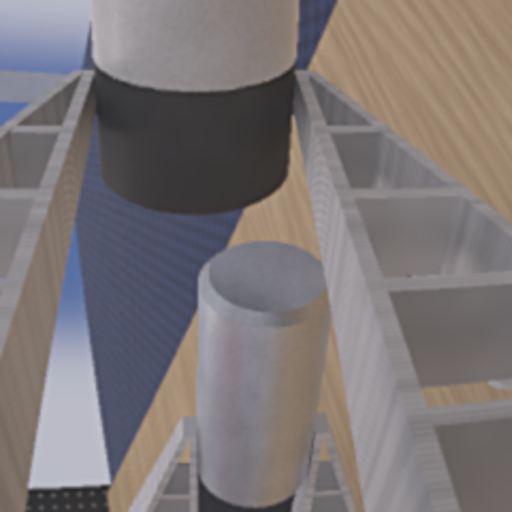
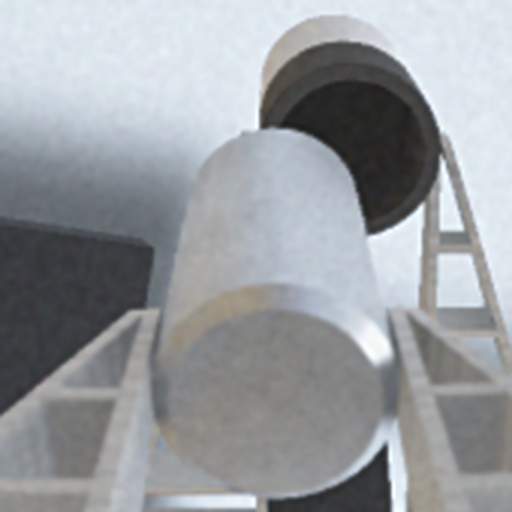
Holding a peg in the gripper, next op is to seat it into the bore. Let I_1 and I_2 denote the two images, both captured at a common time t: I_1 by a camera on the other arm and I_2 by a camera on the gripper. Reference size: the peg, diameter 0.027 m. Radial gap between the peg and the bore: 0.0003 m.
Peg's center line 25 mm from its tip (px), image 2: (273, 267)
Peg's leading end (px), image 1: (267, 274)
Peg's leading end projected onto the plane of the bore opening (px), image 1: (274, 169)
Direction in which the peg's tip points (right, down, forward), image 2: [-0.01, -0.47, 0.88]

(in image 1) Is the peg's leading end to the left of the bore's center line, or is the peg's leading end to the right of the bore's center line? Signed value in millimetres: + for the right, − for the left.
14.3

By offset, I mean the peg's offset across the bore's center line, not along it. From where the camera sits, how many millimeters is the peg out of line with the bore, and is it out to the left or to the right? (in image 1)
14.3 mm, to the right
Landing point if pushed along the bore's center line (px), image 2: (272, 162)
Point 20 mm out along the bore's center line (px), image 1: (194, 255)
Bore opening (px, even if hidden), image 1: (194, 165)
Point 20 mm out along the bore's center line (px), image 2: (359, 189)
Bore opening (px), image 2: (350, 153)
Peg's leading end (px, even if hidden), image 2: (273, 206)
